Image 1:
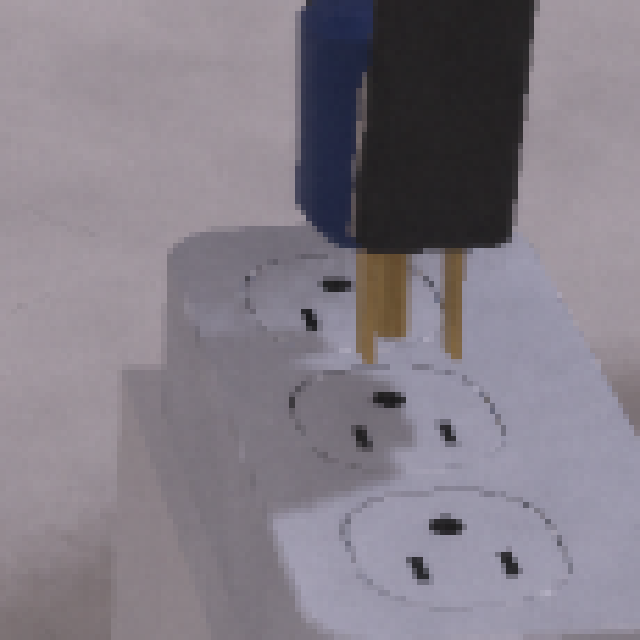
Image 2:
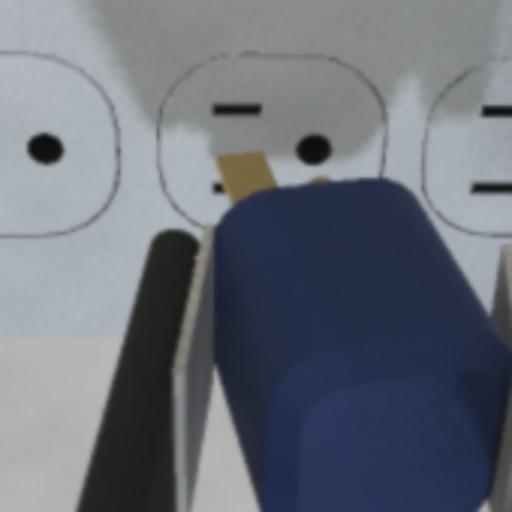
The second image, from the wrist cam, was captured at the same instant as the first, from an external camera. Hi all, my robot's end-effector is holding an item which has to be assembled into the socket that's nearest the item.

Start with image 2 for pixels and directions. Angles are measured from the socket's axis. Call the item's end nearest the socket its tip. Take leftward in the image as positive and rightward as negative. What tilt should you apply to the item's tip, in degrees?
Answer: -11°
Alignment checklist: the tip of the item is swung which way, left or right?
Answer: left
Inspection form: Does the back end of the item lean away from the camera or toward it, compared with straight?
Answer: The back end leans 2° away from the camera.
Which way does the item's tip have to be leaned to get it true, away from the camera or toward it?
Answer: Away
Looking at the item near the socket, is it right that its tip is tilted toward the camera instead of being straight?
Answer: Yes
